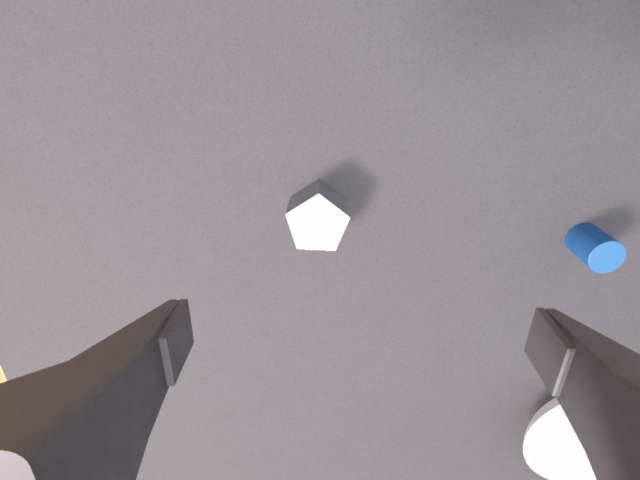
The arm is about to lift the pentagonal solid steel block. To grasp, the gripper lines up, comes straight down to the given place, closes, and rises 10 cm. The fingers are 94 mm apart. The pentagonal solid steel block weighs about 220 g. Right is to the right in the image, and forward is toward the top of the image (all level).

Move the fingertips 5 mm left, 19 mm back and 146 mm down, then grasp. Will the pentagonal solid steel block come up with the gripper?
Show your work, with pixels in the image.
Open fingertips: (258, 202) and (412, 205)
Their height above the table: 16 mm
Way in: clear.
The fingers overlap it by 14 mm from their tips.
Width at the pads: 36 mm
Once gripped, the pads press on it head-on.
Weight: about 220 g
Center of mass: (317, 215), 8 mm horizontally from the middle of where it's gripped
The pads can hold that.
Answer: Yes
